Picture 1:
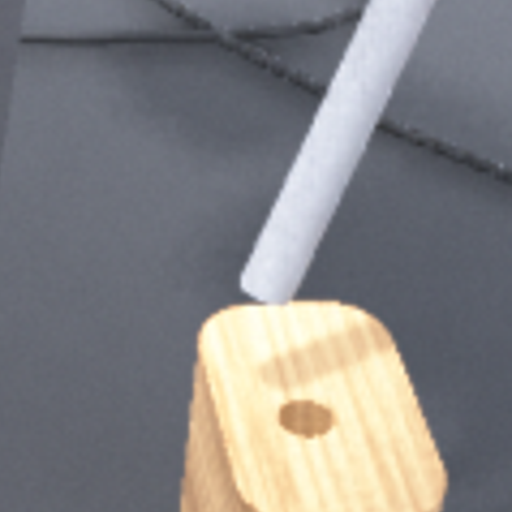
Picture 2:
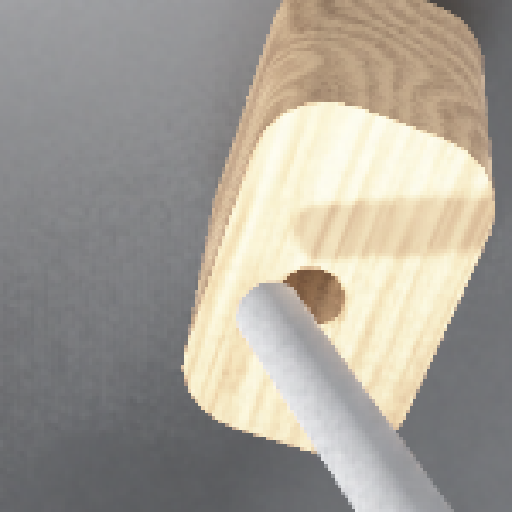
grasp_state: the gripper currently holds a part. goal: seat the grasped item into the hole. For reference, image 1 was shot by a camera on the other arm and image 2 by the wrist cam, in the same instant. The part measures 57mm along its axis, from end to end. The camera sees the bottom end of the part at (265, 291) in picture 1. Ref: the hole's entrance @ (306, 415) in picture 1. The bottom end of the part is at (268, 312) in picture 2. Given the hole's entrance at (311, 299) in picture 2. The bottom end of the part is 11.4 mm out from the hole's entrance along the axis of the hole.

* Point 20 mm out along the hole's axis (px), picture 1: (334, 243)
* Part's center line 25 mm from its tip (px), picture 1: (380, 47)
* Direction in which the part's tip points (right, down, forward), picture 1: [-0.40, 0.85, 0.34]
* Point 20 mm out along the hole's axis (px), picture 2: (299, 444)
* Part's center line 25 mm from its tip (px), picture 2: (394, 497)
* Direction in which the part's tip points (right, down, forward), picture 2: [-0.39, -0.59, 0.70]
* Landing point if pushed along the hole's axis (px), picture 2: (278, 236)
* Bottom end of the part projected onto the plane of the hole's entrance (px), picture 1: (251, 386)
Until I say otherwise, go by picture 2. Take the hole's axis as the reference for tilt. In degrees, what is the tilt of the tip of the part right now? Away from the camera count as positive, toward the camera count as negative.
+5°
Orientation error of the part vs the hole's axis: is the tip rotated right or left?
Left
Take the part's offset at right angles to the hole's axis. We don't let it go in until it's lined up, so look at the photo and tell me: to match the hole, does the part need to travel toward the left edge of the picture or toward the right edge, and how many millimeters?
Toward the right edge, 3.2 mm
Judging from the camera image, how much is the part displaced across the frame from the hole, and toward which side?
3.2 mm toward the left
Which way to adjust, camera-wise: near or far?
Far.
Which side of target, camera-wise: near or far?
Near.
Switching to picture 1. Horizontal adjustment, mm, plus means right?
5.5 mm
